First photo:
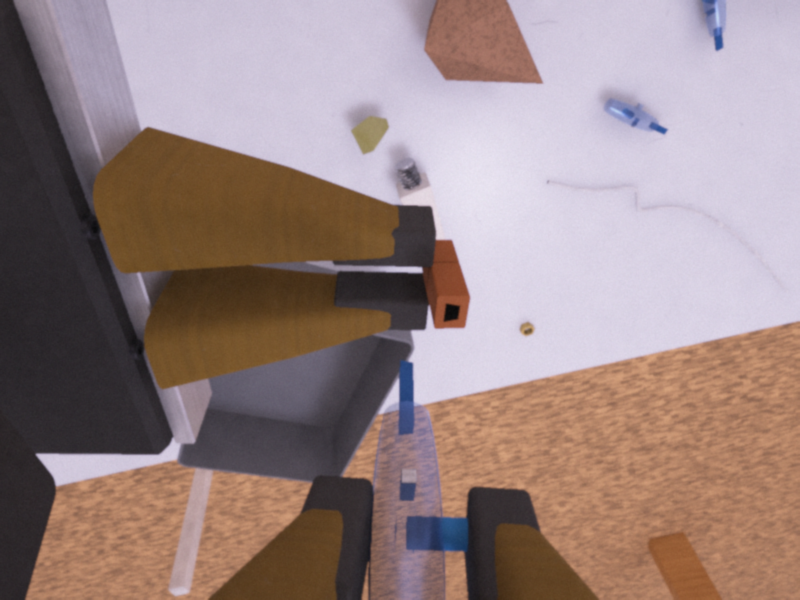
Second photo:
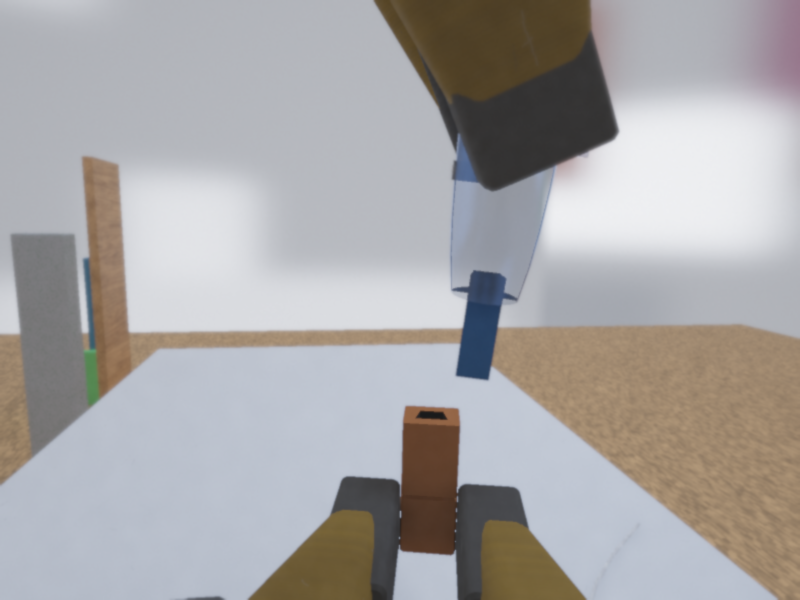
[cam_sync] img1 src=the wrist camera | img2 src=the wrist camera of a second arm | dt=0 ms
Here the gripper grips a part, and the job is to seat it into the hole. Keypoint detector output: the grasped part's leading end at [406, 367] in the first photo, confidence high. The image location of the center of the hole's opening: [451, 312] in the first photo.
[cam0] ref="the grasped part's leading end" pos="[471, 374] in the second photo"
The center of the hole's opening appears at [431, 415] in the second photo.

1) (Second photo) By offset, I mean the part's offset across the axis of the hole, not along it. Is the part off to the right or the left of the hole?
It's off to the right.

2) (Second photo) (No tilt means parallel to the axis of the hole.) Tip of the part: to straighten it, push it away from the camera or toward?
Toward

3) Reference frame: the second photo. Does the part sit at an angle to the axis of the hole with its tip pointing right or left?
Left

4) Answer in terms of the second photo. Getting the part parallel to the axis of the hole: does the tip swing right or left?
Right

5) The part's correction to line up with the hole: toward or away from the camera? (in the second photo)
Away

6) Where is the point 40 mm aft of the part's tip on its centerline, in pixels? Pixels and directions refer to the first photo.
[406, 574]

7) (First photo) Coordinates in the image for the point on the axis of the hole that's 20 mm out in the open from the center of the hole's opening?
[469, 379]

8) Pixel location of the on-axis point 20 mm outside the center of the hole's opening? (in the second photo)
[435, 297]

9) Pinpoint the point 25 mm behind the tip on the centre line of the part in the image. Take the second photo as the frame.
[500, 195]

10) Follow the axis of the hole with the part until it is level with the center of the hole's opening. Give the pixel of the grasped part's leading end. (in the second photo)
[467, 447]

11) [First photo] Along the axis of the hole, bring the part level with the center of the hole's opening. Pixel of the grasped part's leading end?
[401, 331]

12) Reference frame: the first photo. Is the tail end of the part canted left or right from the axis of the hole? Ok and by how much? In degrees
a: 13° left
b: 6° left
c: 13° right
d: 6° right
b

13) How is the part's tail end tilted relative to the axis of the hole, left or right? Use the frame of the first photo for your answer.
Left
